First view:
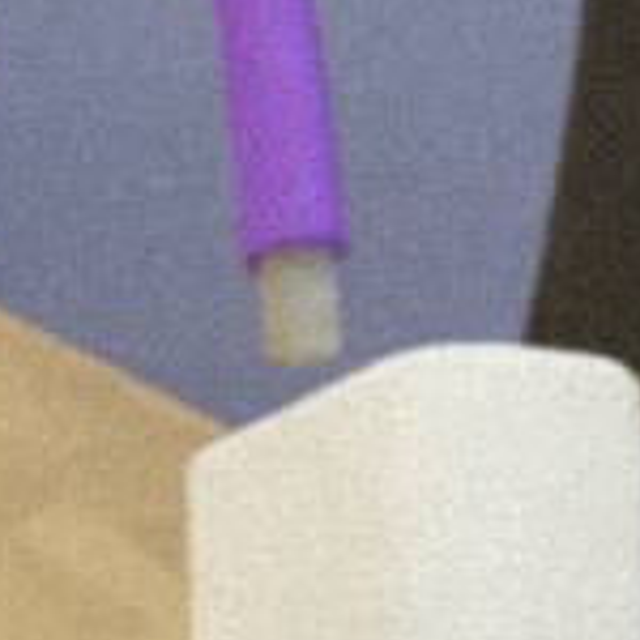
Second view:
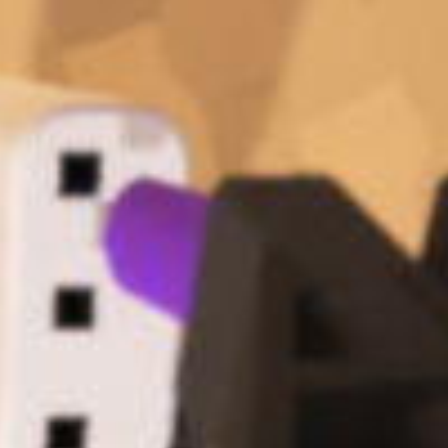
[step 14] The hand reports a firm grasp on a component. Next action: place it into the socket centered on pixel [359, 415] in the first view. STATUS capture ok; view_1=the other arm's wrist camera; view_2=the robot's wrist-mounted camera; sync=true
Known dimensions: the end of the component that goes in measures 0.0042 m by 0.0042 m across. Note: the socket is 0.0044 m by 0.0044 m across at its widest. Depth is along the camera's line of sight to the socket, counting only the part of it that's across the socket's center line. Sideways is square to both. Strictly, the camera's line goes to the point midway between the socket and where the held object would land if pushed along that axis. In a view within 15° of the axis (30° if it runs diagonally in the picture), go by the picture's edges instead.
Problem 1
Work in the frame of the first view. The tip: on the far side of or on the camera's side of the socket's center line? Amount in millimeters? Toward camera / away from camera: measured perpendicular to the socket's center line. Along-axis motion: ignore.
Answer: Far side, 9 mm
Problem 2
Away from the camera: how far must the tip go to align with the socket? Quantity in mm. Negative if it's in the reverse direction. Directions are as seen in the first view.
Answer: -9
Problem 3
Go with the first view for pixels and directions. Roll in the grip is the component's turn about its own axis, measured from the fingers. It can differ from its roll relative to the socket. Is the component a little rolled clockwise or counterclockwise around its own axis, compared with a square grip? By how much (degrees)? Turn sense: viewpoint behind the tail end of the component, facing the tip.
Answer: 0°
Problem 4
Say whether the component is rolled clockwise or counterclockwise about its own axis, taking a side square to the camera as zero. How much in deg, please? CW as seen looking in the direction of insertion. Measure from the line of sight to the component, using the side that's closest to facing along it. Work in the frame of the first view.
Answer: Hard to tell from this view: probably between 2° clockwise and 35° counterclockwise. I'd look again from closer, or from another side.
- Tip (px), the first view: (304, 356)
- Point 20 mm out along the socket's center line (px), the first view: (331, 142)
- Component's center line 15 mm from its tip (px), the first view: (286, 169)
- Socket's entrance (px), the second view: (74, 308)
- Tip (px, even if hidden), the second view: (111, 223)
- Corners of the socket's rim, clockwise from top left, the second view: (54, 286), (95, 285), (93, 329), (52, 330)
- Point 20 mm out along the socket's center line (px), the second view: (149, 354)
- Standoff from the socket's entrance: 7 mm
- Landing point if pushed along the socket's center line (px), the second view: (87, 213)
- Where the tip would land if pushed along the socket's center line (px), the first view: (310, 443)
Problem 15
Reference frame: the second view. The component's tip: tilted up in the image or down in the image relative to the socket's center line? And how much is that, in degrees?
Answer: 0°
